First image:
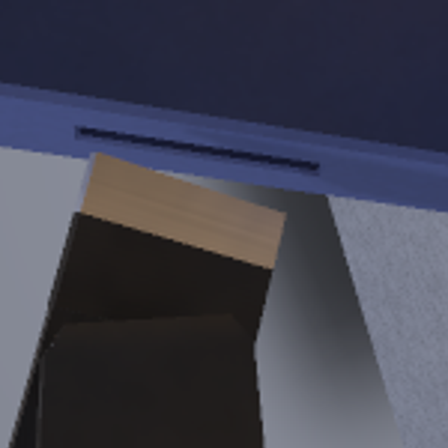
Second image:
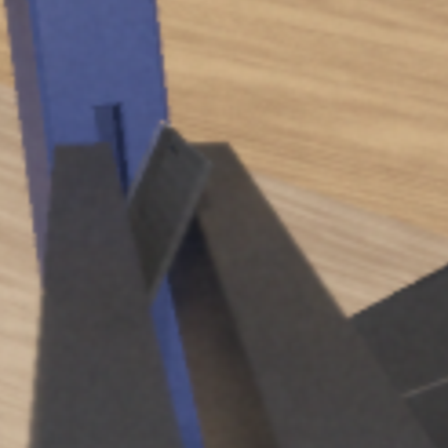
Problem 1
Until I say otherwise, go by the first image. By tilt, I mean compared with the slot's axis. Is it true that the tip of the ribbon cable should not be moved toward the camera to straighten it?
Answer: Yes

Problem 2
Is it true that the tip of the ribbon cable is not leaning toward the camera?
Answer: No

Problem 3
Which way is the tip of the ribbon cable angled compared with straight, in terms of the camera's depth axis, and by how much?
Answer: Toward the camera, 7°

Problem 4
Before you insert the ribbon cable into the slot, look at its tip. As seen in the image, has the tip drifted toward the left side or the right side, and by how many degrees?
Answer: The right side, 4 degrees

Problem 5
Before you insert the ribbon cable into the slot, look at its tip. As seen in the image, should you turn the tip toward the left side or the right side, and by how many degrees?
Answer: The left side, 4 degrees
